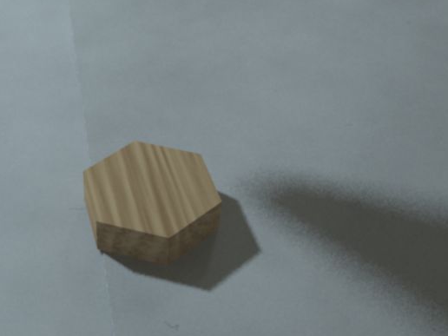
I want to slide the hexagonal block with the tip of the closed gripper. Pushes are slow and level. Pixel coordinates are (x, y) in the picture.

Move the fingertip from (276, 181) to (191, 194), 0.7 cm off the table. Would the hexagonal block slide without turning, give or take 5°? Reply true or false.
true
